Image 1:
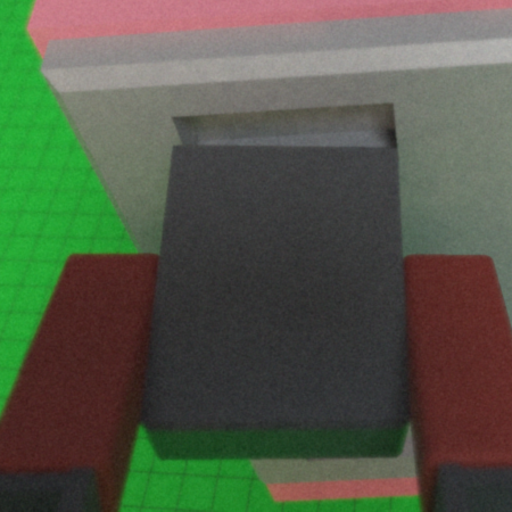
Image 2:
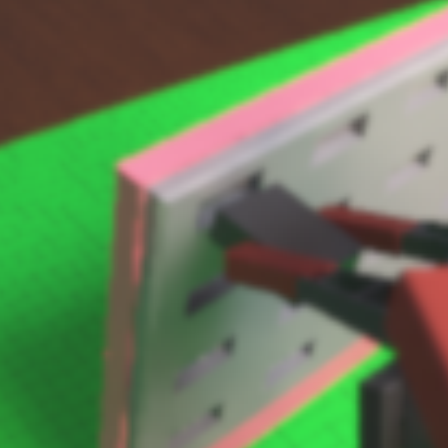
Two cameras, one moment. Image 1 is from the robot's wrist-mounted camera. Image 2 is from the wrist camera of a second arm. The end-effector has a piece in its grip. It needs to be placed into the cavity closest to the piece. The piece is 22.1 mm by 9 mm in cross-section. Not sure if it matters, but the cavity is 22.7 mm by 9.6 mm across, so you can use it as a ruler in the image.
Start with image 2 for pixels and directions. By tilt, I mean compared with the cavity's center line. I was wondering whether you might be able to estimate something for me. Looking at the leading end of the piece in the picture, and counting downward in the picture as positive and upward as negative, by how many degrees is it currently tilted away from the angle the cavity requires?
-2°
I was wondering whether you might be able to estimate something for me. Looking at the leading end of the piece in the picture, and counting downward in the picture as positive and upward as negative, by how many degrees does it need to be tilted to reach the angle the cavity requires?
+2°
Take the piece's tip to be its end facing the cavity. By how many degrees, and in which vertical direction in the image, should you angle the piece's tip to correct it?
2° down
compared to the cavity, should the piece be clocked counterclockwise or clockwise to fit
counterclockwise
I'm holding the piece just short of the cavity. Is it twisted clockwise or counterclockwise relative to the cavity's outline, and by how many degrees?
Clockwise, 8 degrees.
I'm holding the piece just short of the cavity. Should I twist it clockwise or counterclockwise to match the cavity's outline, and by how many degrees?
Counterclockwise, 8 degrees.
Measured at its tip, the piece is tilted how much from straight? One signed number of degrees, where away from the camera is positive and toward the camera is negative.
-3°
